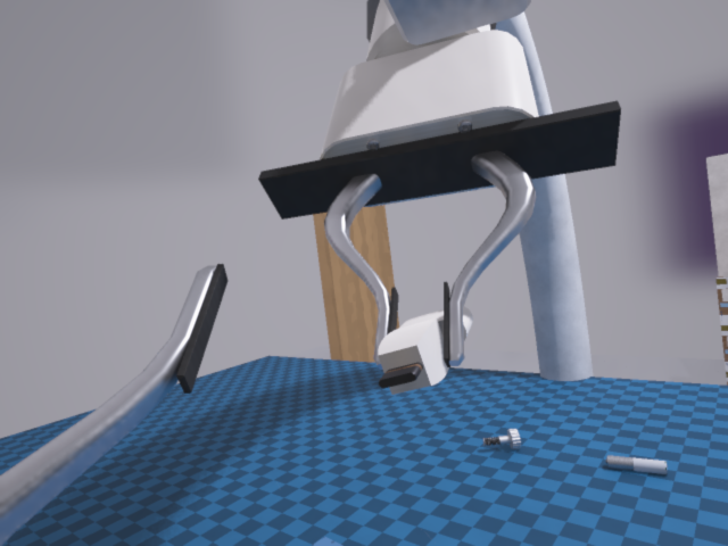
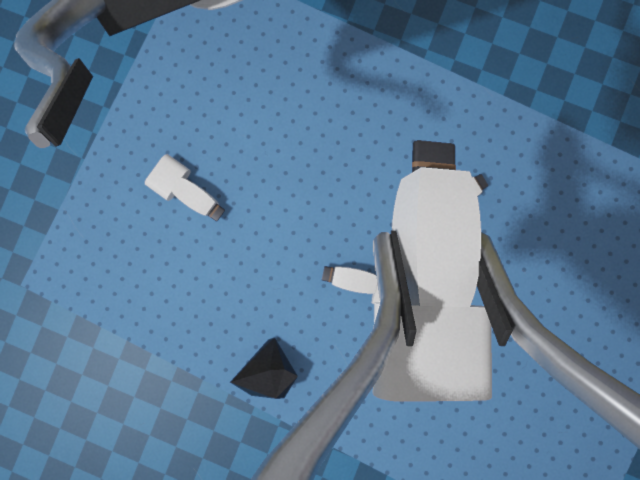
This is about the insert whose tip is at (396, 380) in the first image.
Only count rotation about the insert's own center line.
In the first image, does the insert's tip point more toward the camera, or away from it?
toward
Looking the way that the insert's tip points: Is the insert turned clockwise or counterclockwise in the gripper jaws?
clockwise
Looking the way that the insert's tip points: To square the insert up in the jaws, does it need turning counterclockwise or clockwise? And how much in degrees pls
counterclockwise, 12°
